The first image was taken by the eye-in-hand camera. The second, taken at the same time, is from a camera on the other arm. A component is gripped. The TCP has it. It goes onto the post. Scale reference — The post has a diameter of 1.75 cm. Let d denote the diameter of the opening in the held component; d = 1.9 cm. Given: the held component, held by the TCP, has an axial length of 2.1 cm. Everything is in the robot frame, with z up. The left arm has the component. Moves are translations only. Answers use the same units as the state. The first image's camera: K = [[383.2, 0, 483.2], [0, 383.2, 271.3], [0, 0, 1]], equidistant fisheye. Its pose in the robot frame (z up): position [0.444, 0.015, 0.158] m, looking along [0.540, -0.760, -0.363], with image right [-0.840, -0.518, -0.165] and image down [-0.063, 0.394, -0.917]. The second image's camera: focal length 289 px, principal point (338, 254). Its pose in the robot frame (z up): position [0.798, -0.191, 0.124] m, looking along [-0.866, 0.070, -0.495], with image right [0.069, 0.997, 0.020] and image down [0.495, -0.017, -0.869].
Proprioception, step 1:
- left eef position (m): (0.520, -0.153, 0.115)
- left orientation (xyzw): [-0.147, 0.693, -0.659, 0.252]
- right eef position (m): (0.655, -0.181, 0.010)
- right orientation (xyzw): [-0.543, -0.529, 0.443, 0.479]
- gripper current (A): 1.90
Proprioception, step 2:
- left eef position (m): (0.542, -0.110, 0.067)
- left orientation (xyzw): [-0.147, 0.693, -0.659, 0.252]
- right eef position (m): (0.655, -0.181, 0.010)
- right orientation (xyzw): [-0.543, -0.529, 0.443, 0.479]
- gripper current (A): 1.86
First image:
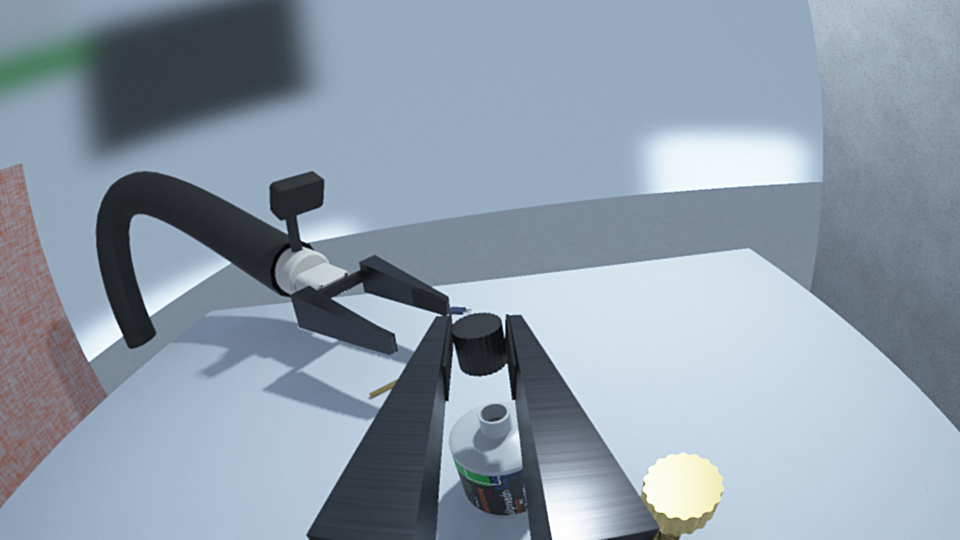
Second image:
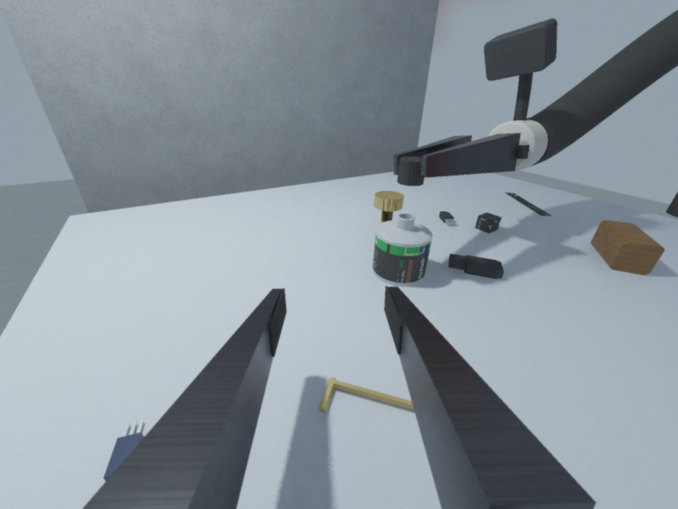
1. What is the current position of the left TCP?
(0.542, -0.110, 0.067)
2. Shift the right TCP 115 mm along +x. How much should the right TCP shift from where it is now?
(0.115, 0.000, 0.000)
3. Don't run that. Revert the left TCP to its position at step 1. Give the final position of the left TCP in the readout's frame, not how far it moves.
(0.520, -0.153, 0.115)
